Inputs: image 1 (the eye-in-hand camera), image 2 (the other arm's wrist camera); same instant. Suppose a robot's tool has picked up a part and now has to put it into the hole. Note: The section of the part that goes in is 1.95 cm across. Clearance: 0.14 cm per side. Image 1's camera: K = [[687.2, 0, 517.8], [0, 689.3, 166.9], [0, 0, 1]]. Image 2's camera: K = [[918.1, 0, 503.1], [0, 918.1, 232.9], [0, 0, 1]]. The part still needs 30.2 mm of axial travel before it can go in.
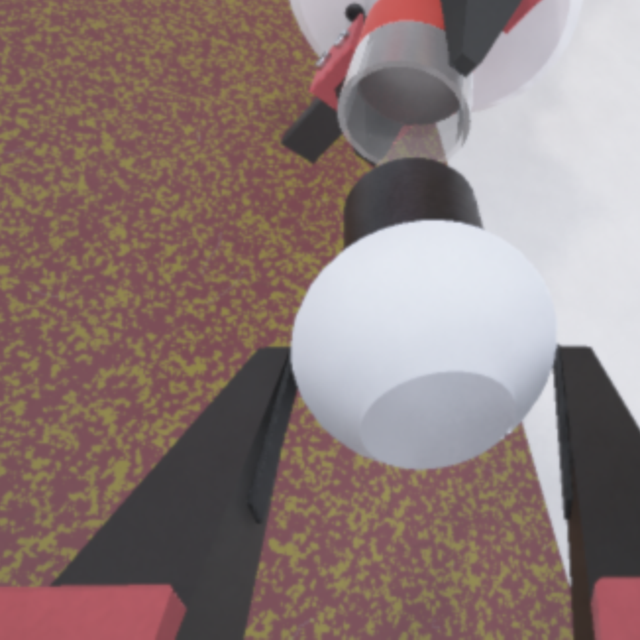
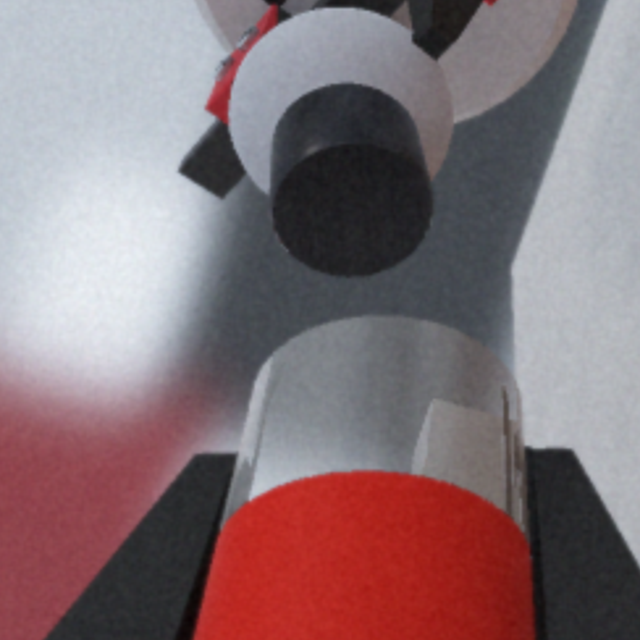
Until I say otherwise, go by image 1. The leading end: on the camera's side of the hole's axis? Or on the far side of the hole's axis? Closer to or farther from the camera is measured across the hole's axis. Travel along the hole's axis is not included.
camera's side
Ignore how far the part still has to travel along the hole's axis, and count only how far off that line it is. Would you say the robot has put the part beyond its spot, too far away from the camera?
No
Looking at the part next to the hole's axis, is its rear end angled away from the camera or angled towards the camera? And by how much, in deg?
towards, 5.1 degrees
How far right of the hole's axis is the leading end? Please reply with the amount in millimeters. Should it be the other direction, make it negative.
3.5
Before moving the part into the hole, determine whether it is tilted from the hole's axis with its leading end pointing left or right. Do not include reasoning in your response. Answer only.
left
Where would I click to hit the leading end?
(410, 208)
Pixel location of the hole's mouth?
(404, 118)
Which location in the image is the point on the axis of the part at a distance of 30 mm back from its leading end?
(432, 370)
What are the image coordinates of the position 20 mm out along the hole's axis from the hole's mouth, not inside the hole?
(391, 187)
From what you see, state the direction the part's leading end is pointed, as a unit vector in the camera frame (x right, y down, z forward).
[-0.21, -0.57, 0.80]
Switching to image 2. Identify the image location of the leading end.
(353, 213)
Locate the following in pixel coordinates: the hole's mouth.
(389, 411)
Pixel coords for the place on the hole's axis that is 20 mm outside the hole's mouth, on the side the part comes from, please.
(401, 268)
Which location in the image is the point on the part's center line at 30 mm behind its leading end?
(342, 105)
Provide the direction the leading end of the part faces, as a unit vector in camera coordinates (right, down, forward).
[0.19, 0.54, -0.82]
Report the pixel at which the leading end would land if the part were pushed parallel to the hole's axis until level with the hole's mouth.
(321, 414)
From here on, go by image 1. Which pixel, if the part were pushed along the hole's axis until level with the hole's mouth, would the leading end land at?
(427, 99)
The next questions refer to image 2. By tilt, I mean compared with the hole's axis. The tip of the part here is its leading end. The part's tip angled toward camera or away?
toward
